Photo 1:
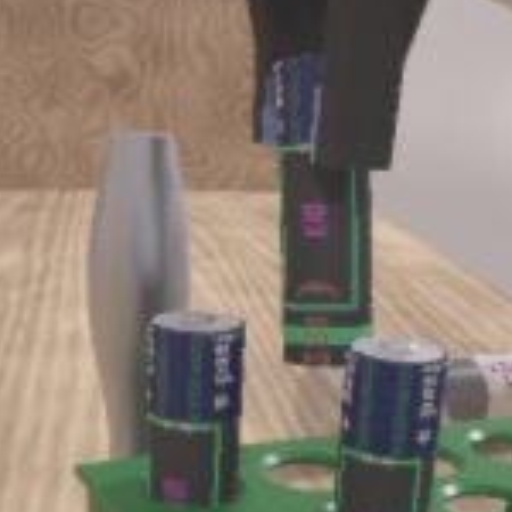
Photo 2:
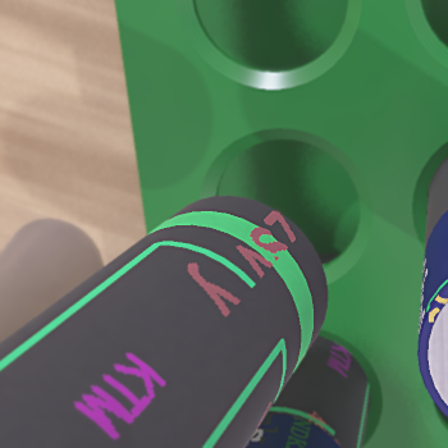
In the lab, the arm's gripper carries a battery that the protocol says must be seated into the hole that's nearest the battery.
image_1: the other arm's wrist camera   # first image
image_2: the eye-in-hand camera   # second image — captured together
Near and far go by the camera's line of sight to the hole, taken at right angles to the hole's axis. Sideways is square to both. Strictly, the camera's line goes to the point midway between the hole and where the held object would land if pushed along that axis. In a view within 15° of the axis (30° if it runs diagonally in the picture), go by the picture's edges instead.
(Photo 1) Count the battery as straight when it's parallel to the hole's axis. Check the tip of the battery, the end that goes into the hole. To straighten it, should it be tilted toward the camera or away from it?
Away from it

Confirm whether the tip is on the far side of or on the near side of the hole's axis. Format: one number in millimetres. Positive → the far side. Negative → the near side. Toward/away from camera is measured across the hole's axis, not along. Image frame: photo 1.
+0.9

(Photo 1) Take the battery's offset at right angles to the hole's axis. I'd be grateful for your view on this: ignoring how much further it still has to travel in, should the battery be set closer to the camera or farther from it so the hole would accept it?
closer

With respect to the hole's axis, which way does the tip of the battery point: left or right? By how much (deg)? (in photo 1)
right, 5 degrees

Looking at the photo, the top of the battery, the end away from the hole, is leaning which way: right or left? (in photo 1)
left

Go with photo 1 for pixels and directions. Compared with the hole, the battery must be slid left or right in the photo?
Left

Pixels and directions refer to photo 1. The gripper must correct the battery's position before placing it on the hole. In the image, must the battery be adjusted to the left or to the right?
To the left

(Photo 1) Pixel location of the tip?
(328, 362)

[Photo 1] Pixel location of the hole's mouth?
(310, 470)

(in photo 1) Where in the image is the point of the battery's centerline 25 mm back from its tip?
(326, 254)

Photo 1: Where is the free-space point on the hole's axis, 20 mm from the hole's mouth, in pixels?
(316, 390)

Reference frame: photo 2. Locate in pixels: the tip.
(240, 282)

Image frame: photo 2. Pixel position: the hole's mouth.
(285, 212)

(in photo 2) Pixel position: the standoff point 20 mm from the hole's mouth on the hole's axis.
(253, 273)

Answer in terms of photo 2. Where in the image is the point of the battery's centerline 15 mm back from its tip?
(174, 352)

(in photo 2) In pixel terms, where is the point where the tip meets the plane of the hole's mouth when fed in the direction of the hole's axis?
(286, 198)

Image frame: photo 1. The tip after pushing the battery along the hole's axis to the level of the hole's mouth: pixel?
(319, 469)
